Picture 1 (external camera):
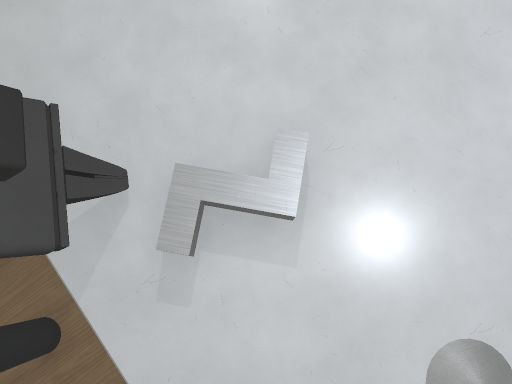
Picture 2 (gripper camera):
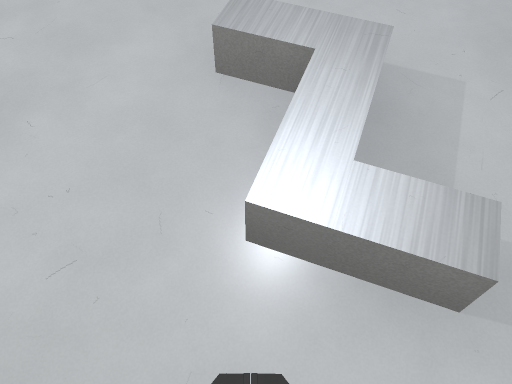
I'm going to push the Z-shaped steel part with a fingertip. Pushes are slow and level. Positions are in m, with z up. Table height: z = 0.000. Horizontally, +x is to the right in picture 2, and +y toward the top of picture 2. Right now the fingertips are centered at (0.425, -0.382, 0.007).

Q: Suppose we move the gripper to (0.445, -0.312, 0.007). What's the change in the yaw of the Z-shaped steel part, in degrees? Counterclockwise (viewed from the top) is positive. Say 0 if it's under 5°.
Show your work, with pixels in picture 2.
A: The push goes from (250, 378) to (308, 175).
In picture 2, it goes mostly up.
The center of mass is at (327, 122). Projected to the push's height, it's at (324, 132).
The push's line passes through the center of mass.
Pushing up, through the center of mass, slides it with almost no turn.
Answer: 0
